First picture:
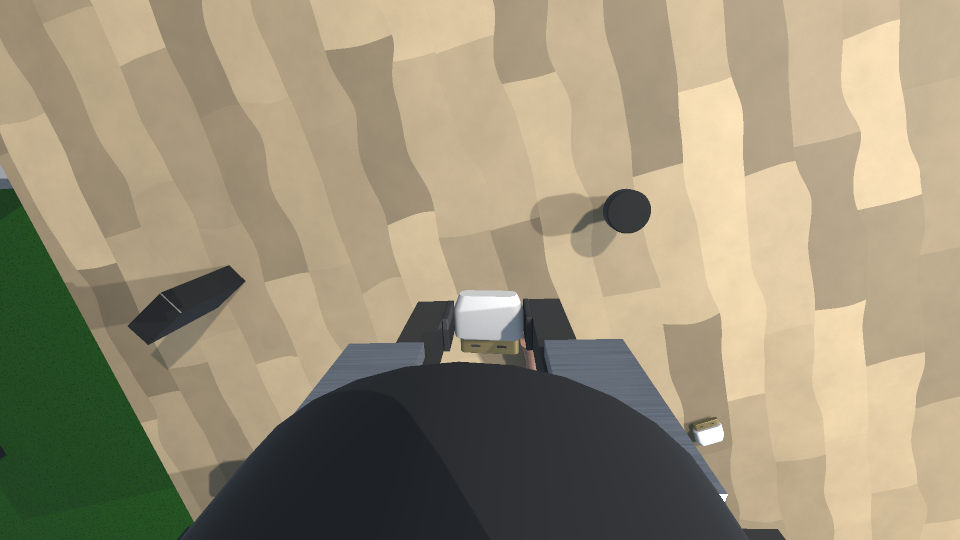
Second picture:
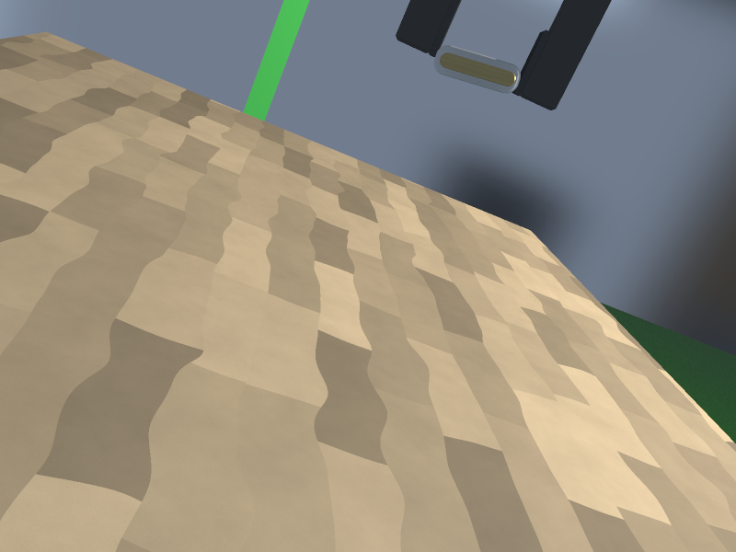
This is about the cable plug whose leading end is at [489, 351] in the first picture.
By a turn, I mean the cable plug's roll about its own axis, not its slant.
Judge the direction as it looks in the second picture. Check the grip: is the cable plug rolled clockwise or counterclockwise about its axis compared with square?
counterclockwise

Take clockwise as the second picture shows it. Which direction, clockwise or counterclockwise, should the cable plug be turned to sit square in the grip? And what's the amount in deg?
7.6° clockwise
